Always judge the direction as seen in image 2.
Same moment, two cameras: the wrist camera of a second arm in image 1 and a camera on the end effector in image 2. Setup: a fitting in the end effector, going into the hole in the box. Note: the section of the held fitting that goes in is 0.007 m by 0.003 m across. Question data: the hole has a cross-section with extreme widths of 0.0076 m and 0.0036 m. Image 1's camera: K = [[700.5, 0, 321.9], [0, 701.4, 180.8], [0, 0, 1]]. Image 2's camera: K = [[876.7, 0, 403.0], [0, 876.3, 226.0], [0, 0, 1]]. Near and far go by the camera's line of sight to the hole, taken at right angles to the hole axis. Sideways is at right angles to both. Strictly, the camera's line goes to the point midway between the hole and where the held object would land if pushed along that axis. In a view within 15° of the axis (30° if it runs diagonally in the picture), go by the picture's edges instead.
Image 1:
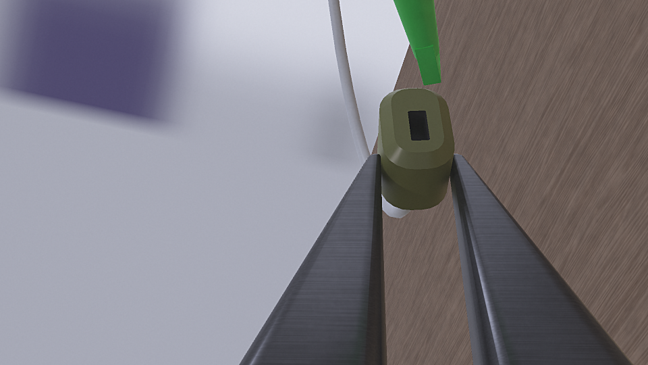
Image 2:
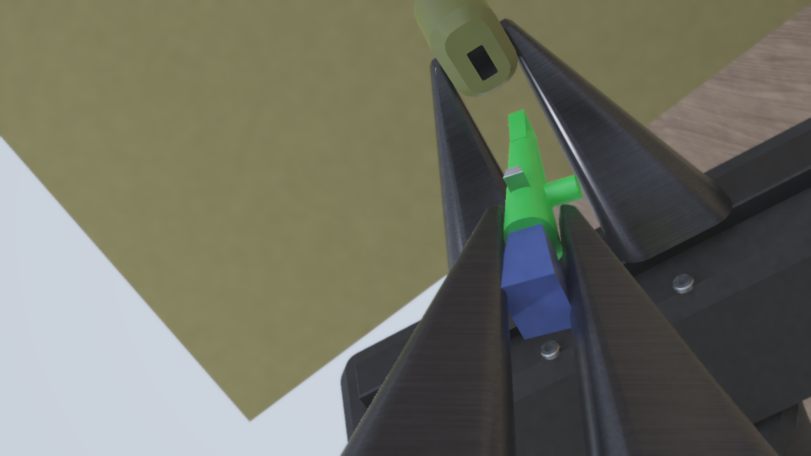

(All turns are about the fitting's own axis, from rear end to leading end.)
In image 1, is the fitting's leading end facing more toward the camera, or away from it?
Away
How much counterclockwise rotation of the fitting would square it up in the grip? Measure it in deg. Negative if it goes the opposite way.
-22.2
